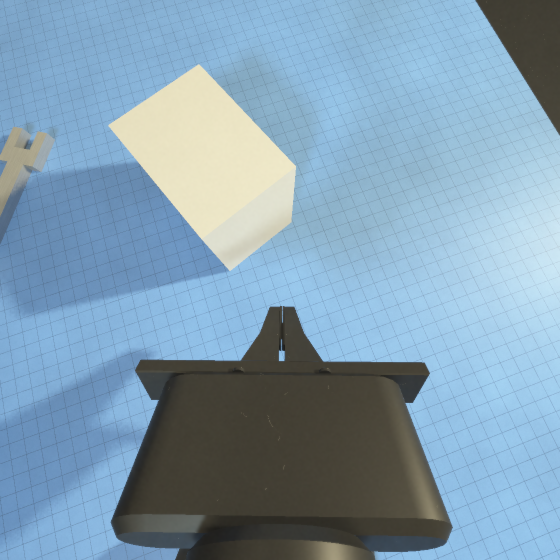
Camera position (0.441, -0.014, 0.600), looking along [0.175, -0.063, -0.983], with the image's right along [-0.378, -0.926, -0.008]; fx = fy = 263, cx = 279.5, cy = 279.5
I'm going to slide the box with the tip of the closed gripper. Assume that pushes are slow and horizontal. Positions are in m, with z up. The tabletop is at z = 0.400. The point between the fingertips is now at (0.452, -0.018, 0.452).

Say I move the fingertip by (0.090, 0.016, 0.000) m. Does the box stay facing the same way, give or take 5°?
No

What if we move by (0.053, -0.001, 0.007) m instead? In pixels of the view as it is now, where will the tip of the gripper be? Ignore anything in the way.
(248, 221)

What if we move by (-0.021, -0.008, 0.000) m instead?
(310, 339)

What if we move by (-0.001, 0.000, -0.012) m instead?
(282, 311)

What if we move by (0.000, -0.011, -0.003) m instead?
(300, 301)

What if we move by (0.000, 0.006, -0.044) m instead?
(274, 316)

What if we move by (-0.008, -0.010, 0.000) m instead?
(303, 314)
